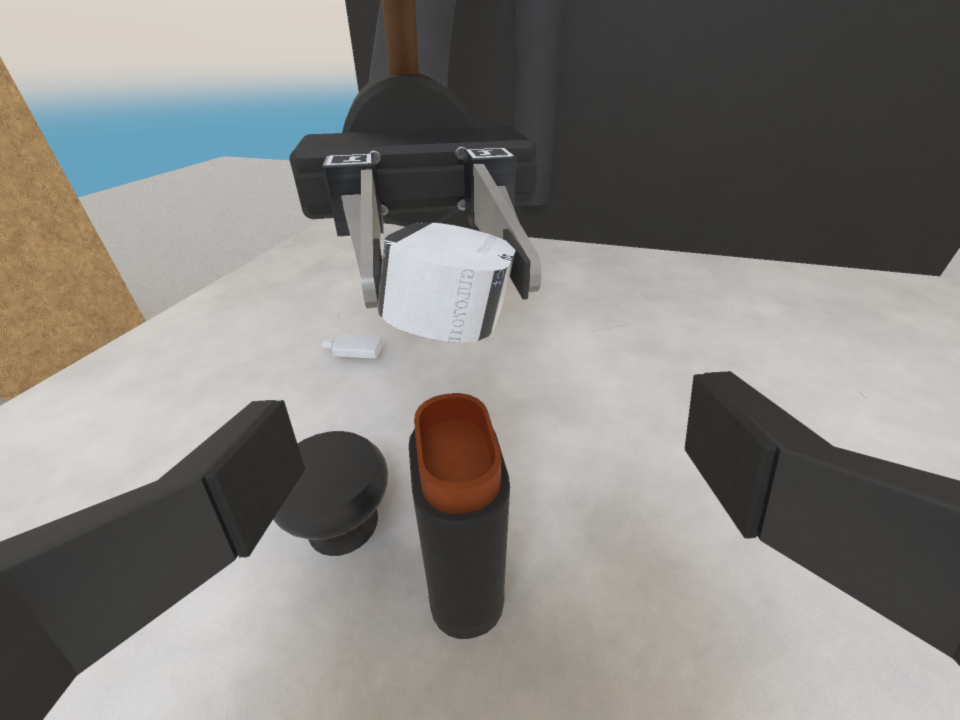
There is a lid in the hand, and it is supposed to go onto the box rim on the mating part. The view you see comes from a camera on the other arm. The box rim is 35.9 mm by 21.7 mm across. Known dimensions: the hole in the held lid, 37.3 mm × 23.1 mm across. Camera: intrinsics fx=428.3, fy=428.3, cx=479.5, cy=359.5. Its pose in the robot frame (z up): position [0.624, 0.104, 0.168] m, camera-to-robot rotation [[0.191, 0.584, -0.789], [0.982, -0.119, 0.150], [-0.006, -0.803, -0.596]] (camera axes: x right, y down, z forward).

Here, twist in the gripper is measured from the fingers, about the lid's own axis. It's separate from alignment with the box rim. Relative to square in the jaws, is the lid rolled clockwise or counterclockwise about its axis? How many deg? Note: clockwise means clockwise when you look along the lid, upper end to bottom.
20° clockwise

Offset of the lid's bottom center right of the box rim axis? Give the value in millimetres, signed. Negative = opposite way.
-0.7

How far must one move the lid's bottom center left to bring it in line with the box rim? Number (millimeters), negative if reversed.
-0.7

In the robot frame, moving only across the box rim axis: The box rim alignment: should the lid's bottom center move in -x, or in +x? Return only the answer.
+x

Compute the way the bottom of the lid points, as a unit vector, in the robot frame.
[0.11, -0.24, -0.97]

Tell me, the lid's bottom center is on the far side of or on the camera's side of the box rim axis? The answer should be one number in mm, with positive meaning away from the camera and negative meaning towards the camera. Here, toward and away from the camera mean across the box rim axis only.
10.7

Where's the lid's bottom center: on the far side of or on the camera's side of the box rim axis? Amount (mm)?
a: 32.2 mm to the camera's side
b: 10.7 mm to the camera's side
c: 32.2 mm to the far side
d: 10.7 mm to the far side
d

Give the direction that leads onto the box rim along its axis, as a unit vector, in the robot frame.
[0.00, 0.00, -1.00]

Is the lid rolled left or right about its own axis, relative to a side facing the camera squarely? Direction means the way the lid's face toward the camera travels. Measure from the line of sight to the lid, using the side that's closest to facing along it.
left

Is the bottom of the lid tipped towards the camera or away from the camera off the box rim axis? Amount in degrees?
8° towards

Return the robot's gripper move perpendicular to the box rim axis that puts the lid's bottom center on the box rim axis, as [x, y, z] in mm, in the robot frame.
[10.7, -0.3, 0.0]

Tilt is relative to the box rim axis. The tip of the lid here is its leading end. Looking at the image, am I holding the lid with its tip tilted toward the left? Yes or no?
Yes

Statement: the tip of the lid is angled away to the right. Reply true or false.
false

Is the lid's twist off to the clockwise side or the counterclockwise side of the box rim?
clockwise

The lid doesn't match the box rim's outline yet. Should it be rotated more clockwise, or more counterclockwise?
It should be rotated more counterclockwise.

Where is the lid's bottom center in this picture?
(444, 306)

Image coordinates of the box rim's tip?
(455, 435)

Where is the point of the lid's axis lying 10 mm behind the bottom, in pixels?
(451, 267)

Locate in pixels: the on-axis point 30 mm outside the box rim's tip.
(450, 346)

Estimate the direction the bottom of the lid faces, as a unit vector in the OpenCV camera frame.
[-0.20, 0.87, 0.45]

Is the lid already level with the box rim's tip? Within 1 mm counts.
no

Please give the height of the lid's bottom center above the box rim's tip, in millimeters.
34.8

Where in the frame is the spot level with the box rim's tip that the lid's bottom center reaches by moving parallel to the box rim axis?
(451, 409)

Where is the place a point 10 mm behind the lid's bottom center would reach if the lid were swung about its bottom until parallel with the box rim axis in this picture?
(442, 269)

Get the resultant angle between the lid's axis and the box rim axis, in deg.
15
